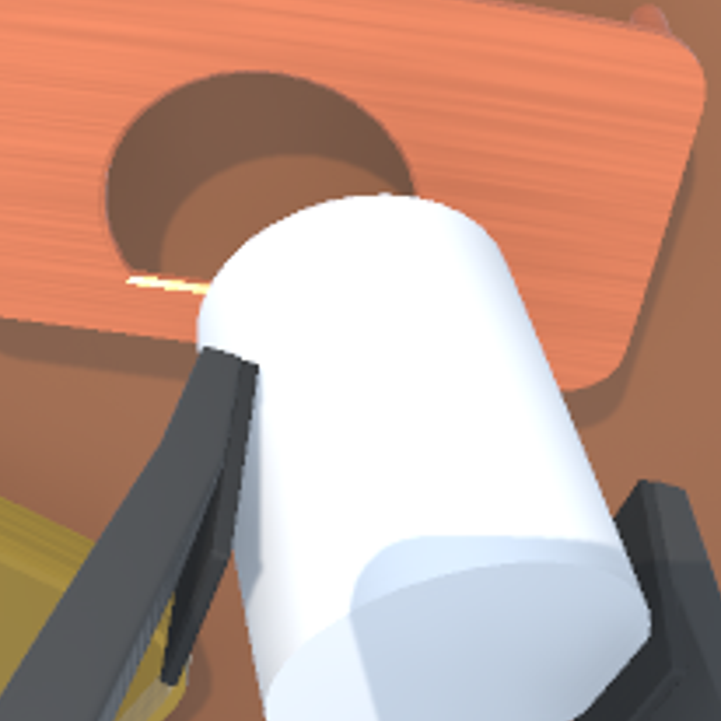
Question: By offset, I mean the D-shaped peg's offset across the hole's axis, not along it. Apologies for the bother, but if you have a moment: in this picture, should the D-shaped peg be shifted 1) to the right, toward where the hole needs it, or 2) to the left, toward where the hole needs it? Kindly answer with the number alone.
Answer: 2

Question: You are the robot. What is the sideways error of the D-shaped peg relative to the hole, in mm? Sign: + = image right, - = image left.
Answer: +14.1 mm

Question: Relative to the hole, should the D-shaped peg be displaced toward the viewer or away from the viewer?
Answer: Toward the viewer

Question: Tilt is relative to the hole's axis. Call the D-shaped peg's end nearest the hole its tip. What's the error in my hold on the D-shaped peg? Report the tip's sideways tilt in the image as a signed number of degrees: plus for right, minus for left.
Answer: -15°

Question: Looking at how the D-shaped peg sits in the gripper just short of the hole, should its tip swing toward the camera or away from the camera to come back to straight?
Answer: Its tip should swing 7° away from the camera.

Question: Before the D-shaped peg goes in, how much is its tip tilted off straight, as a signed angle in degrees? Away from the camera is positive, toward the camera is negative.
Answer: -7°

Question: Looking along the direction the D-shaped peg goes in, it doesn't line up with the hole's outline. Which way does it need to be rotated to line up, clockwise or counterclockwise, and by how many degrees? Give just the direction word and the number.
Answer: counterclockwise 12
